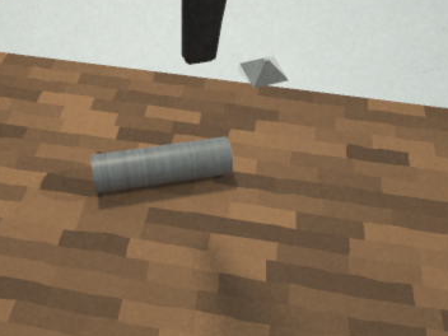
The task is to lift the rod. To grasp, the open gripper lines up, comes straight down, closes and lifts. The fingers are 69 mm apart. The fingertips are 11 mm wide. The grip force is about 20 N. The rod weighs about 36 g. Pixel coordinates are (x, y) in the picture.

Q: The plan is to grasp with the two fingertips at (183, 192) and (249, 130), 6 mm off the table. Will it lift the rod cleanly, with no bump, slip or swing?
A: No.
